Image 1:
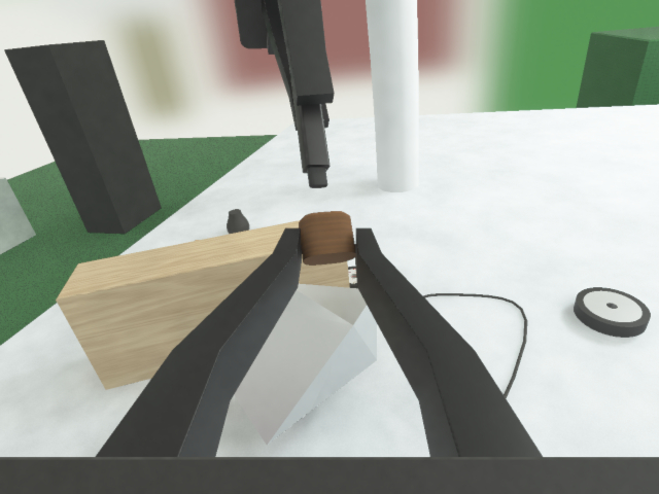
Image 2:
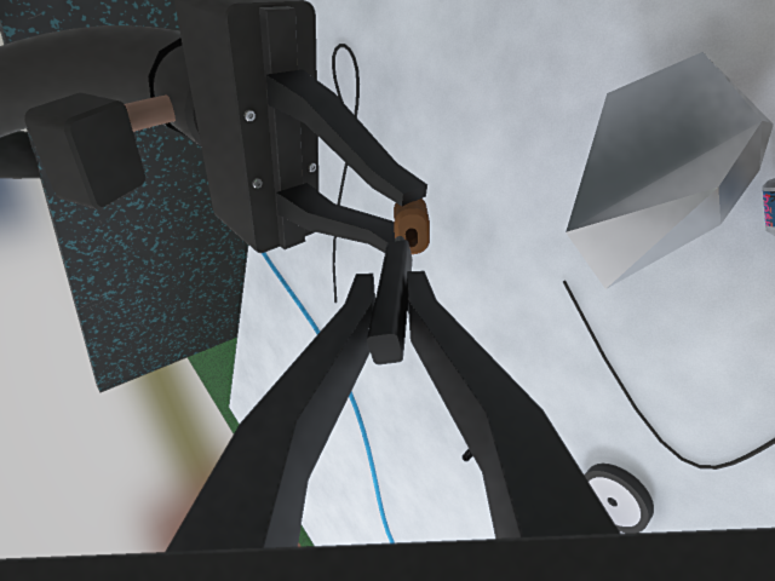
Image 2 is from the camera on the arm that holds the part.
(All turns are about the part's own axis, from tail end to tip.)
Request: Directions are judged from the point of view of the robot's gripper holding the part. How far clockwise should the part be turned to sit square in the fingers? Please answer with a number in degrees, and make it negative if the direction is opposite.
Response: 10
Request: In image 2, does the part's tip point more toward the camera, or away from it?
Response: Away
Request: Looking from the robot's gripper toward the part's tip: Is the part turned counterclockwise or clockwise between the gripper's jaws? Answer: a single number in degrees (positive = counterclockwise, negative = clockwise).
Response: 10
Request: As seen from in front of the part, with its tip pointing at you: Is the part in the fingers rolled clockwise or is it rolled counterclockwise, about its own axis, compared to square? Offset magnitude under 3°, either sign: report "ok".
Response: Clockwise
